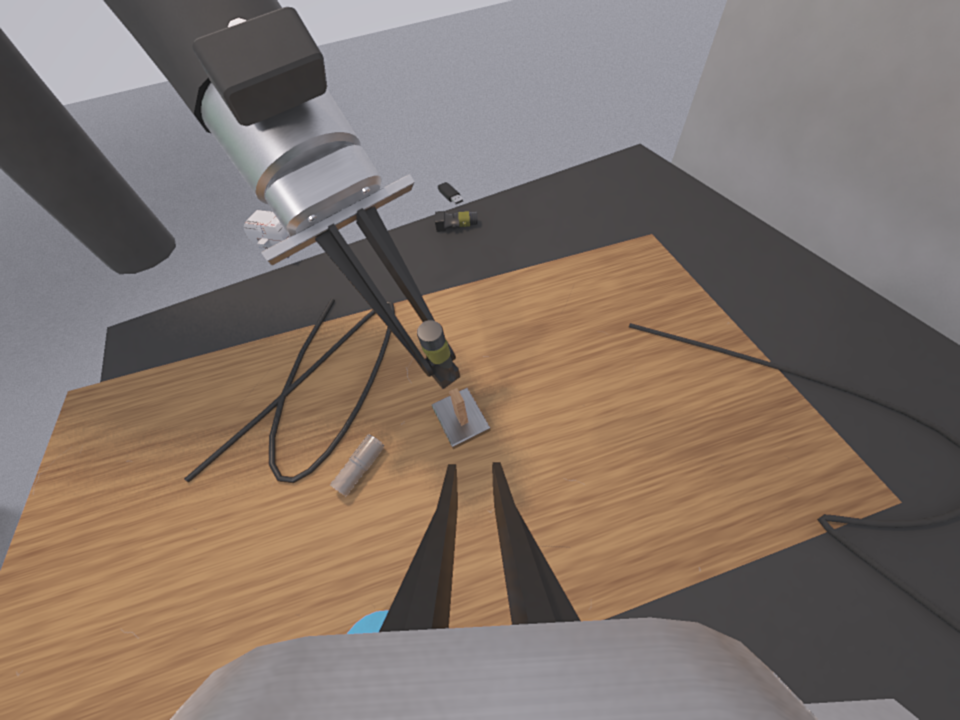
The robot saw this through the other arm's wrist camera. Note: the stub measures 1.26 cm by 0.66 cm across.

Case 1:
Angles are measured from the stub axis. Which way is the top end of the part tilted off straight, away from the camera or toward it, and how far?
Toward the camera, 5 degrees

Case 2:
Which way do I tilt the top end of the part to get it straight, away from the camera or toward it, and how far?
Away from the camera, 5 degrees

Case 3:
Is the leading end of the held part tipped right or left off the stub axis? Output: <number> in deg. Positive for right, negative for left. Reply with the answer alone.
1

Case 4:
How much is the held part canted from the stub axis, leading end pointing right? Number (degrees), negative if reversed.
1

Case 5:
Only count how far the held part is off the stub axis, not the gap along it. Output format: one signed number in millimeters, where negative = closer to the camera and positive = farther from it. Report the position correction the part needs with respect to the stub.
-3

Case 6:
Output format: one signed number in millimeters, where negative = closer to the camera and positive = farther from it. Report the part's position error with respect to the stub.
3

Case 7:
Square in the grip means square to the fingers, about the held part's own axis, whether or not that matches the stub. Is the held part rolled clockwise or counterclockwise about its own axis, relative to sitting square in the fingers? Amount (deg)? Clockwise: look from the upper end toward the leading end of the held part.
0°

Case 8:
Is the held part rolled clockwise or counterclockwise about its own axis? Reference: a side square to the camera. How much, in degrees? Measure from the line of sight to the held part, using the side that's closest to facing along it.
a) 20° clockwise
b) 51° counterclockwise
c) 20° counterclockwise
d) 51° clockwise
c

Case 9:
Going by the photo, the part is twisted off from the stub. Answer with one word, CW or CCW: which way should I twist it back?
CW

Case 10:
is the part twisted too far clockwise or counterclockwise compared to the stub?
counterclockwise
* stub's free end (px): [456, 395]
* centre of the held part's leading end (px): [443, 372]
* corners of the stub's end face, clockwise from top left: [449, 391], [457, 387], [464, 400], [456, 404]
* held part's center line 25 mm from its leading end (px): [437, 354]
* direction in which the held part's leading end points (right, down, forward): [0.07, 0.49, 0.87]
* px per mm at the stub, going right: 1.3
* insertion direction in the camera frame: [0.07, 0.57, 0.82]
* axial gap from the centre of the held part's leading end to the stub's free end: 31 mm
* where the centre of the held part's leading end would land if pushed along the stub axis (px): [449, 394]
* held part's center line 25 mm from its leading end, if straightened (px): [437, 351]
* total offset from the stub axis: 6 mm
